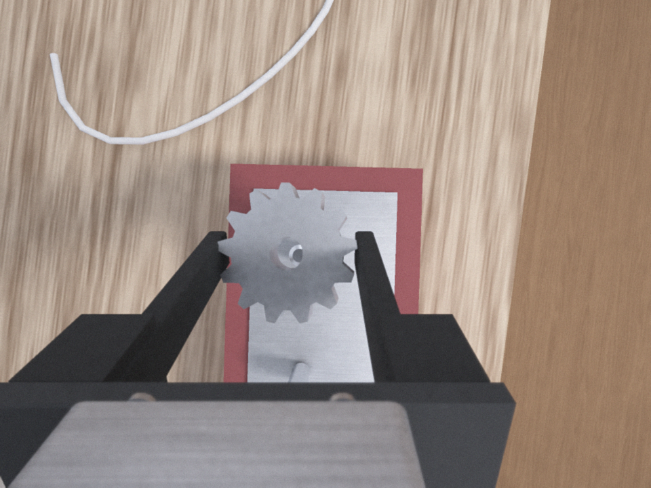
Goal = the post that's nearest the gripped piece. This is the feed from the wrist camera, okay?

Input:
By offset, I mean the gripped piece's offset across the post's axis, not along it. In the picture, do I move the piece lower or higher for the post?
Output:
Move it lower in the picture.
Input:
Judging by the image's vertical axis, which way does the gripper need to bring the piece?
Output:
Down
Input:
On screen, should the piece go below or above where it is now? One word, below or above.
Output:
below
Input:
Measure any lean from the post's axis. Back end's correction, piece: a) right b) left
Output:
a
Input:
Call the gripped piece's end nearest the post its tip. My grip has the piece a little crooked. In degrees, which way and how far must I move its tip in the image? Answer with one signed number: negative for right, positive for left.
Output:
3°
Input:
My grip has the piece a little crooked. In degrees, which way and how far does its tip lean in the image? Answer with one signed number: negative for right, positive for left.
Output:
-3°
